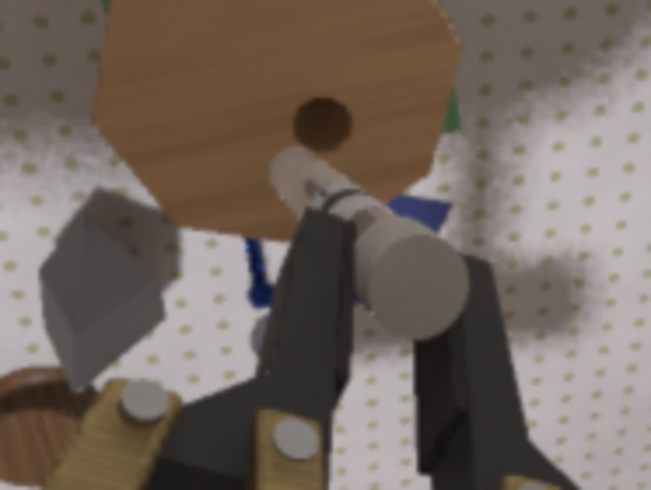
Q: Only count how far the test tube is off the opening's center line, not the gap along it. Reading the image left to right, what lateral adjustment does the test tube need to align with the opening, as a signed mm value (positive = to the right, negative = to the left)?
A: +6.5 mm
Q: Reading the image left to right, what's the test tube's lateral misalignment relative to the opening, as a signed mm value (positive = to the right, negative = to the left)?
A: -6.5 mm
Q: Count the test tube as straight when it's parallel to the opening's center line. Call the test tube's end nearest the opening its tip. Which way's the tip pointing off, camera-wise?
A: Away from the camera.
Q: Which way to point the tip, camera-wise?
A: Toward the camera.
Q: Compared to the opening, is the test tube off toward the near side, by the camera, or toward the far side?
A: Toward the far side, 4.4 mm.
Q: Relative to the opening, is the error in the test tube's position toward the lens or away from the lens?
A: Away from the lens
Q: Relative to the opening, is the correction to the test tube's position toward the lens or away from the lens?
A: Toward the lens
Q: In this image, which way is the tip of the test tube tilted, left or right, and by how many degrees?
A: Left, 10 degrees
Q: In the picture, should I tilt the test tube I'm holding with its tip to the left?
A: No
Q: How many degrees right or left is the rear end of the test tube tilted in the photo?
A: 10° right.
